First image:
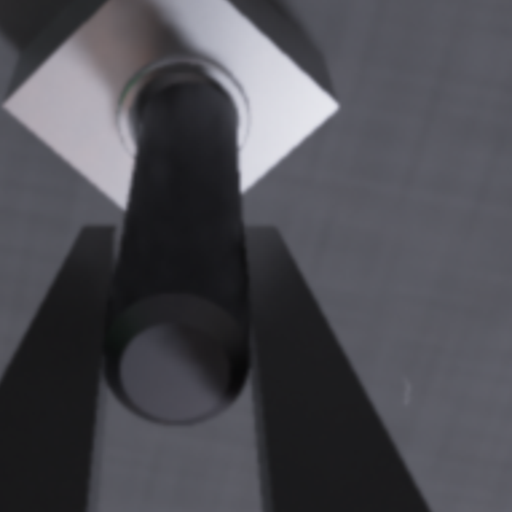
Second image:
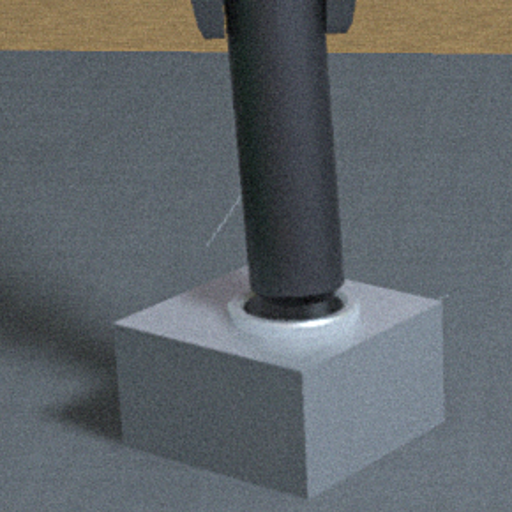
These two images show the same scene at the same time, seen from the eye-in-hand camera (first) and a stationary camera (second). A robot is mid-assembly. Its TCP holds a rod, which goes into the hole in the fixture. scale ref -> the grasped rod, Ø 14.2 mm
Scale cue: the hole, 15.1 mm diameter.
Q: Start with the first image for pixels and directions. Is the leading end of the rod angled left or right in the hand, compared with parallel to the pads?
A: Right
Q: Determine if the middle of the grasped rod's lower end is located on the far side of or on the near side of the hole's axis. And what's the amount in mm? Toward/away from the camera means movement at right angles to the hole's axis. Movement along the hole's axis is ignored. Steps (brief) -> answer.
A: The first image: leading end at (189, 123), hole at (183, 121)
The second image: leading end at (298, 297), hole at (293, 301)
Let g be the gap along the axis, d the offset away from the first image's camera, and s the offset to the right in the first image
s ≈ 0.8 mm
In the first image it looks 0.2 mm out along the axis: 0.43 g + 0.9 d = 0.2
In the second image it looks 0.6 mm out along the axis: 0.94 g - 0.34 d + 0.04 s = 0.6
Solving: g = 0.6 mm, d = -0.1 mm
Final answer: Near side, 0.1 mm
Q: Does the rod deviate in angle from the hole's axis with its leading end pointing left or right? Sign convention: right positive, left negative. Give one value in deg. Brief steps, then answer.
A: Leading end at (189, 123)
50 mm back along its center line: (179, 288)
If it were straight, that would be at (193, 326)
The difference has a component of 12.9 px left
At about 9.4 px/mm, that's 12.9 / 9.4 = 1.4 mm
Its back end leans asin(1.4 / 50) = 2° that way, so its leading end points right
Final answer: 2
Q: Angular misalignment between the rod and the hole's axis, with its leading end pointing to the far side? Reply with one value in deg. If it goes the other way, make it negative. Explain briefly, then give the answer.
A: Leading end at (189, 123)
50 mm back along its center line: (179, 288)
If it were straight, that would be at (193, 326)
The difference has a component of 36.4 px to the near side
At about 8.02 px/mm, that's 36.4 / 8.02 = 4.5 mm
Its back end leans asin(4.5 / 50) = 5° that way, so its leading end points to the far side
Final answer: 5
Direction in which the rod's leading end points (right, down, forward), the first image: [0.04, -0.28, 0.96]
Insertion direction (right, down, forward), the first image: [0.01, -0.37, 0.93]
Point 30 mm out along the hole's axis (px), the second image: (284, 104)
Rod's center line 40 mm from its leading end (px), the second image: (275, 26)
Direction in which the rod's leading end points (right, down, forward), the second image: [0.04, 0.93, 0.36]
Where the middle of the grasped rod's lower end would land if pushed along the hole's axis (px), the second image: (298, 301)
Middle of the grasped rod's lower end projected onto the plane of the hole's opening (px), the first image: (189, 121)
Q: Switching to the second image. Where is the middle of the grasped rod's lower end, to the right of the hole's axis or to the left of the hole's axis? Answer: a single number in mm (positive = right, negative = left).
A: 0.8
